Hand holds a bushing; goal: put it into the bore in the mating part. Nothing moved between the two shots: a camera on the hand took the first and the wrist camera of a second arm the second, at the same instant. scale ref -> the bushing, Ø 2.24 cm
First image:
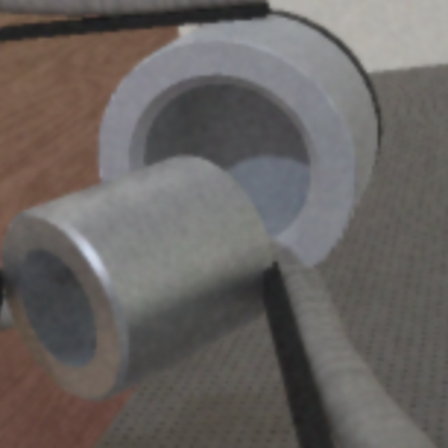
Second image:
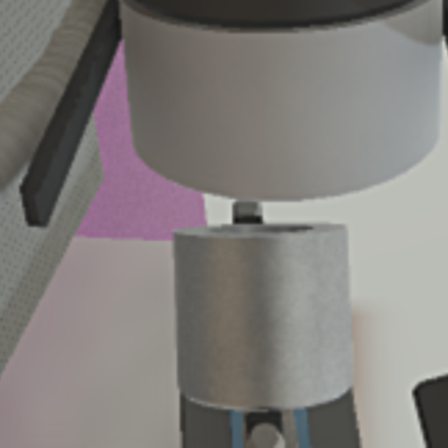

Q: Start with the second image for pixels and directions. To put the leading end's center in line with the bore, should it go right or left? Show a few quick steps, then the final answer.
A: Leading end at (260, 229), bore at (285, 129)
Gap along the axis ≈ 15.7 mm
Pushed straight in, it lands at (255, 122)
Its miss has a component of 30.5 px left
Scale that way ≈ 8.26 px/mm
Offset = 30.5 / 8.26 = 3.7 mm
Answer: Right
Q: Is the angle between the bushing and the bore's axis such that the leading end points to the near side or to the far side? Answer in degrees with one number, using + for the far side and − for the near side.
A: 27
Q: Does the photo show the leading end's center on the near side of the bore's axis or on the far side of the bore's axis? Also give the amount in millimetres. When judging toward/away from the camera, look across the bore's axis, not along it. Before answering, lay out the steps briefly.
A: The second image: leading end at (260, 229), bore at (285, 129)
The first image: leading end at (203, 244), bore at (221, 172)
Let g be the gap along the axis, d the offset away from the second image's camera, and s the offset to the right in the second image
s ≈ -3.7 mm
In the second image it looks 13.2 mm out along the axis: 0.91 g - 0.42 d - 0.01 s = 13.2
In the first image it looks 4.3 mm across the axis (right is positive): 0.74 d - 0.67 s = 4.3
Solving: g = 15.6 mm, d = 2.5 mm
Answer: Far side, 2.5 mm
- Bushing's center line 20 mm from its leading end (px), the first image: (71, 302)
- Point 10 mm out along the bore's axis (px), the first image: (197, 198)
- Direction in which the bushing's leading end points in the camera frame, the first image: [0.77, -0.20, 0.60]
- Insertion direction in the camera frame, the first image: [0.41, -0.22, 0.88]
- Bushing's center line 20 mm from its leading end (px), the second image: (265, 375)
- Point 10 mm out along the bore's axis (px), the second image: (288, 200)
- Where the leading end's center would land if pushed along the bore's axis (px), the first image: (240, 198)
